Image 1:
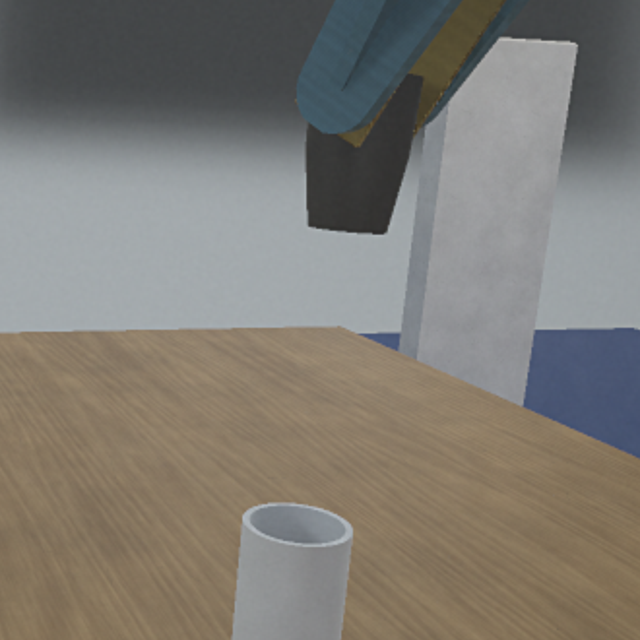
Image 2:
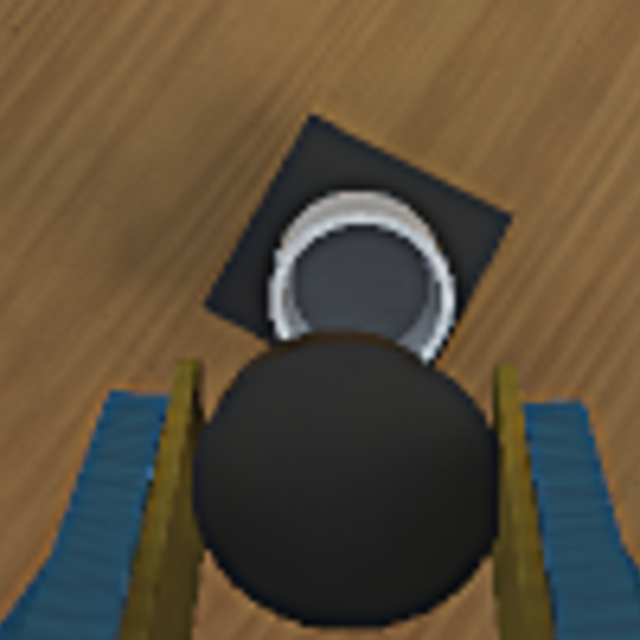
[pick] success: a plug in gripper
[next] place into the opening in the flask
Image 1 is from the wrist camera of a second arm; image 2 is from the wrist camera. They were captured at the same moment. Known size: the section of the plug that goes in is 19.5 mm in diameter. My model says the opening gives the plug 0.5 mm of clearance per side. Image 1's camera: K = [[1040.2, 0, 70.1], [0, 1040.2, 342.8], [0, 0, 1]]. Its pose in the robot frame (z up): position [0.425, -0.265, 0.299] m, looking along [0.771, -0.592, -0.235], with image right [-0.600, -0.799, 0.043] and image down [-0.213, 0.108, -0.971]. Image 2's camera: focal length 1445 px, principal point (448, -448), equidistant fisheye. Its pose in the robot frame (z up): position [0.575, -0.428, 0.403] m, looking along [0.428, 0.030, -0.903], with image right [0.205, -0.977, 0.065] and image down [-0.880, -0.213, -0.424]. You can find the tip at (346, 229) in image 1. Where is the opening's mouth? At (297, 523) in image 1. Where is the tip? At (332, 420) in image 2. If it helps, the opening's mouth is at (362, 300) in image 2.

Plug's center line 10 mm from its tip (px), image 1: (353, 177)
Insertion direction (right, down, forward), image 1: [-0.04, 0.97, 0.23]
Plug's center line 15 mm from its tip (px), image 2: (339, 451)
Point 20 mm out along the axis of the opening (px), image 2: (363, 313)
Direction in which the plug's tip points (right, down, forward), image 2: [-0.11, 0.42, 0.90]
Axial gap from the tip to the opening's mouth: 64.5 mm
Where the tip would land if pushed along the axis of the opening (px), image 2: (338, 342)
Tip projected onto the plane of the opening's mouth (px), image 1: (314, 535)

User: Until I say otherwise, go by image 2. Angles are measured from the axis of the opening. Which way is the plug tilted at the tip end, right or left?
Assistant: Left

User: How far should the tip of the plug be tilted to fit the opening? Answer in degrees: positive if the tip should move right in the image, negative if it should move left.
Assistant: +3°

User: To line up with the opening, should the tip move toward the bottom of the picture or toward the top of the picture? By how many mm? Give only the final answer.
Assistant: Up, 5.7 mm

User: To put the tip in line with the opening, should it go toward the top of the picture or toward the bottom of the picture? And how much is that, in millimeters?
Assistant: Up, 5.7 mm

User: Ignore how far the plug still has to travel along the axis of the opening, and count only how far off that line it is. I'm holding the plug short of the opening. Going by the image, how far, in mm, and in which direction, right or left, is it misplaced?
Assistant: 3.0 mm, left

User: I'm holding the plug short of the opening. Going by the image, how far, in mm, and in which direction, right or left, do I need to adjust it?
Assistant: 3.0 mm, right
